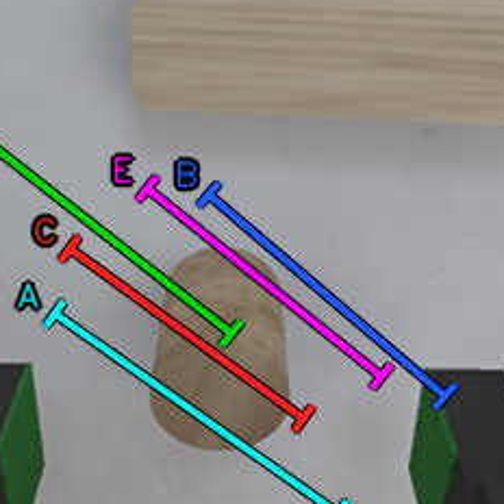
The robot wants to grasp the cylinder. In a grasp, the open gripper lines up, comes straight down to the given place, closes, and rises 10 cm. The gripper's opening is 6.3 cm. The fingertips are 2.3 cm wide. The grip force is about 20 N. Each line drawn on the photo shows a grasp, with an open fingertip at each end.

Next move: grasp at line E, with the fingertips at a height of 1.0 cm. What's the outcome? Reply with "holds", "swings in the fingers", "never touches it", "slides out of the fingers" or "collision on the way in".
holds
